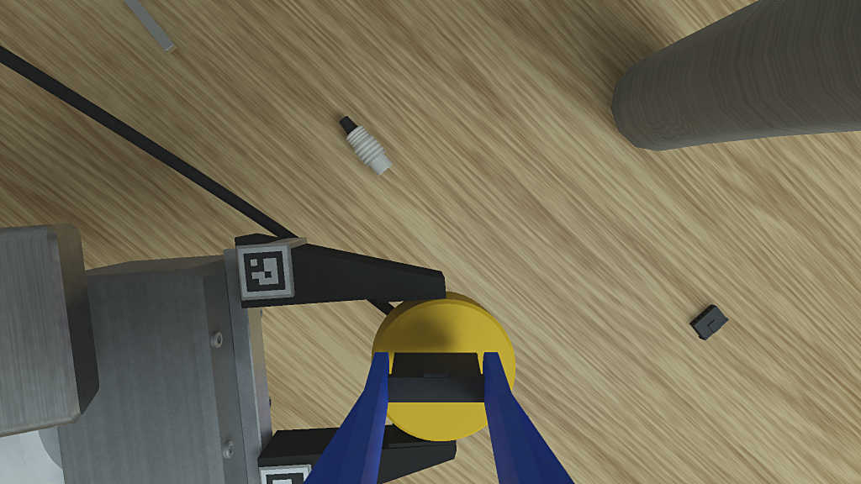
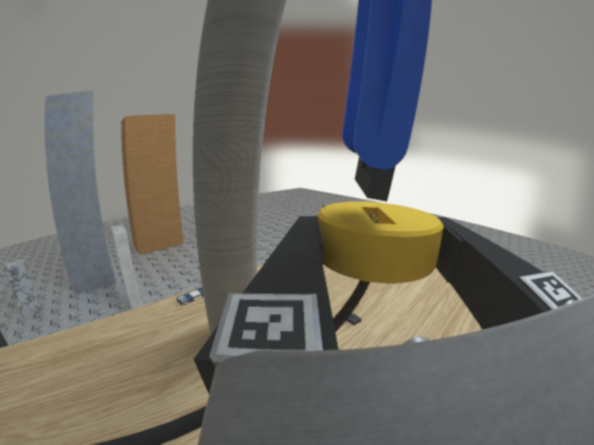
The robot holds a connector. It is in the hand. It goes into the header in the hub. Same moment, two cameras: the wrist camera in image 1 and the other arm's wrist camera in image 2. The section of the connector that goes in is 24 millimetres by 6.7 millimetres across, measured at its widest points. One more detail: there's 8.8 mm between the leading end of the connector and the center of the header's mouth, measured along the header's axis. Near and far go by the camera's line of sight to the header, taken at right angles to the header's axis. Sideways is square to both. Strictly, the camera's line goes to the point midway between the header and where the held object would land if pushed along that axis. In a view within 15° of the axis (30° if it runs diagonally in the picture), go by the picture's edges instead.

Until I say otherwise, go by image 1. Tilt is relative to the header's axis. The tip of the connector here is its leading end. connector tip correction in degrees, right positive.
-9
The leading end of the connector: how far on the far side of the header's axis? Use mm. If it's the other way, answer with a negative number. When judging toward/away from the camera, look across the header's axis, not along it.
-4.6
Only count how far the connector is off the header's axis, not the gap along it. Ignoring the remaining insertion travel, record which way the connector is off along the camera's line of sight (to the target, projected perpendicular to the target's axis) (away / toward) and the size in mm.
Toward, 4.6 mm
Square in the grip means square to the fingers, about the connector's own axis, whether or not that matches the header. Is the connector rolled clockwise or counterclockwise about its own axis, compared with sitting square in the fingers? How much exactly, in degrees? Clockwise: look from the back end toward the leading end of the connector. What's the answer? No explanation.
0°
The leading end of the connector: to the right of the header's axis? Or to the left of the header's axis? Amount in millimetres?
left, 0.5 mm
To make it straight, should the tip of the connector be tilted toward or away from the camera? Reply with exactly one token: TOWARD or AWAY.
AWAY
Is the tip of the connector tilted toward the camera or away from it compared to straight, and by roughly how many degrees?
Toward the camera, 5°
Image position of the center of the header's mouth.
[438, 366]
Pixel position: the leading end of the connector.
[435, 362]
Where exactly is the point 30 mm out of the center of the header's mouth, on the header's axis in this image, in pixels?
[454, 404]
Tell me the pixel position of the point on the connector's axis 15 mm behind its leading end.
[436, 387]
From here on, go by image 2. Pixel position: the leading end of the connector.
[368, 189]
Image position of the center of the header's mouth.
[376, 214]
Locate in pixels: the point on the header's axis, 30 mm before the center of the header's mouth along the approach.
[381, 128]
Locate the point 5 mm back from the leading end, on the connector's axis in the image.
[371, 175]
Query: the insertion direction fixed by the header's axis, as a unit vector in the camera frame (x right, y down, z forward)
[-0.01, 0.96, 0.28]
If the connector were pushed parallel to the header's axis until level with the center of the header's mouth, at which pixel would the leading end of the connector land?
[366, 215]
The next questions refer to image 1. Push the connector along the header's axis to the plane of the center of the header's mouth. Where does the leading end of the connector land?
[432, 353]
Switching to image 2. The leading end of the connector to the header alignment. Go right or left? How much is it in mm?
right, 3.5 mm
